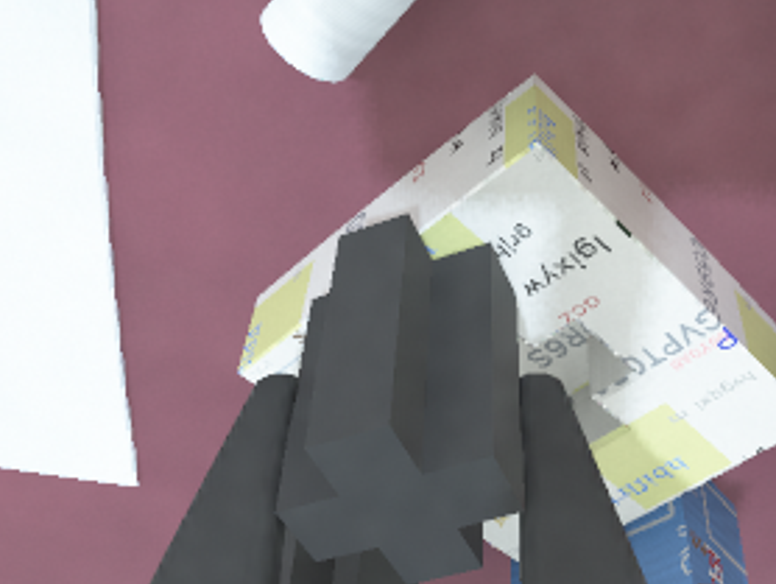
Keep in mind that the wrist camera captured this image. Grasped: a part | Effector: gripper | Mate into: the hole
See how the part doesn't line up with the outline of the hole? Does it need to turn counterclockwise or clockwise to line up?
counterclockwise

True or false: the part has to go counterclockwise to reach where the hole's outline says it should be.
True.

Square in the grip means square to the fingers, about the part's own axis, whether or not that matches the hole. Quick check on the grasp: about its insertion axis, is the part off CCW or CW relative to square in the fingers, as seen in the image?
CCW

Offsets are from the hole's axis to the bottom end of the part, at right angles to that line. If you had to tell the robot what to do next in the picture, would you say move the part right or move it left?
I'd say move it right.

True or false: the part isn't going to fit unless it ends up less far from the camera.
False

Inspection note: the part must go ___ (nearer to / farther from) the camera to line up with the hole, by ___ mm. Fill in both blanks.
Farther from, 20.0 mm
